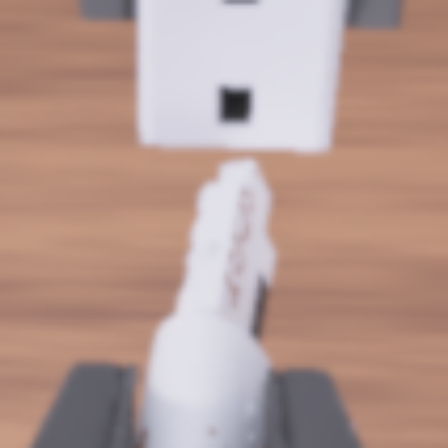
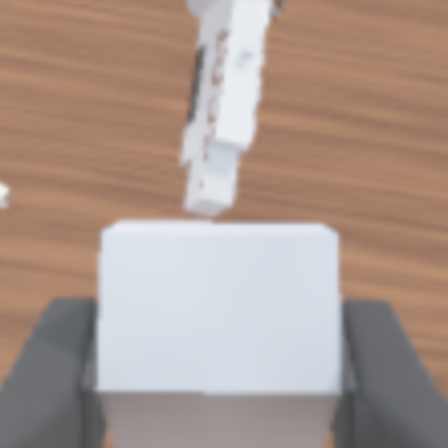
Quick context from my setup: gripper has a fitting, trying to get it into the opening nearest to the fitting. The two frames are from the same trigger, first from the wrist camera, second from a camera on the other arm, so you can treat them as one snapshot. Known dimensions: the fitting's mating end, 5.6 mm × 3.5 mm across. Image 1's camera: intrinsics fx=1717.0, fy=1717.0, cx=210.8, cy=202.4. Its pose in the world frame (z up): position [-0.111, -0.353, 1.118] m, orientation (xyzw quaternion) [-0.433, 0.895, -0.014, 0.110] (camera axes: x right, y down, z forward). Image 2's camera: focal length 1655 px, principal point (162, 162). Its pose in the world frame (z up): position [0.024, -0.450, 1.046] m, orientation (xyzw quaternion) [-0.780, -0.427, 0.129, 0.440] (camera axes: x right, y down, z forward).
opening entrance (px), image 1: (235, 105)
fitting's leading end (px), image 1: (246, 179)
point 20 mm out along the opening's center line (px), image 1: (232, 246)
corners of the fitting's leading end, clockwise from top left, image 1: (223, 163), (254, 159), (270, 195), (239, 199)
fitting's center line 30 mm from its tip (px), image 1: (205, 408)
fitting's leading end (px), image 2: (207, 207)
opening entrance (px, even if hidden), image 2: (220, 292)
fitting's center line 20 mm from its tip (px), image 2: (231, 38)
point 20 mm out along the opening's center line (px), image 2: (221, 115)
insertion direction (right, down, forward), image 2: [-0.02, 0.94, -0.34]
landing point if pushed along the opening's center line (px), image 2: (207, 295)
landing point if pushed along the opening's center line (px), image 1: (247, 113)
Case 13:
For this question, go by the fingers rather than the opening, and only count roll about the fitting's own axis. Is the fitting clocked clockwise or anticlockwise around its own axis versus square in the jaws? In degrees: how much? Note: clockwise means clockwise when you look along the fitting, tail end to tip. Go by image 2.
Can't tell exactly from this view: probably between 1.0° clockwise and 27.0° anticlockwise. A closer look or another angle would help.
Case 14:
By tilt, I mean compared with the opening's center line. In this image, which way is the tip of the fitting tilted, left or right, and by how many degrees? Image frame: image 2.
Left, 7.2 degrees
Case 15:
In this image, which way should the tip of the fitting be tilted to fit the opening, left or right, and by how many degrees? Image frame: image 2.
Right, 7.2 degrees
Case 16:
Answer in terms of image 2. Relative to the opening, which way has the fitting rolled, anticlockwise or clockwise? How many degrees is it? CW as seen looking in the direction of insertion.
Can't tell exactly from this view: probably between 2.0° anticlockwise and 30.0° anticlockwise. A closer look or another angle would help.
